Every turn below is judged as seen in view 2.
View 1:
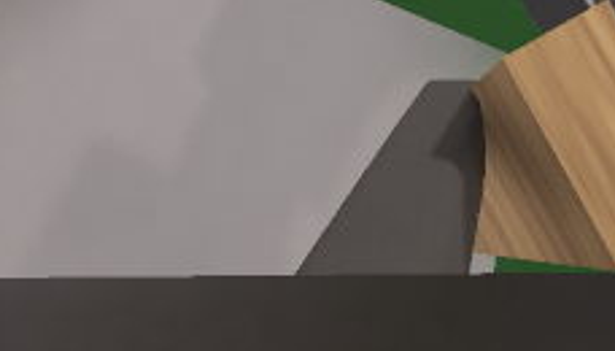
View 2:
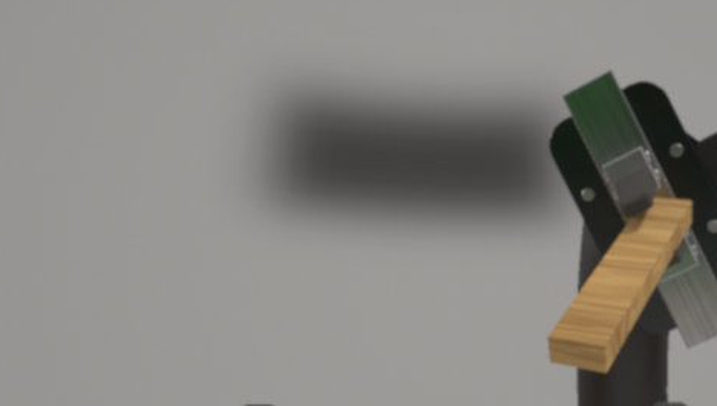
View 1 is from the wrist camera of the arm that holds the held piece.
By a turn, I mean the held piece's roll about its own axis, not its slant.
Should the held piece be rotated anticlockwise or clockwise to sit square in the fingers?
anticlockwise
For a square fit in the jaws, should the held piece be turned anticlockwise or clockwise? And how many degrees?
30.0° anticlockwise
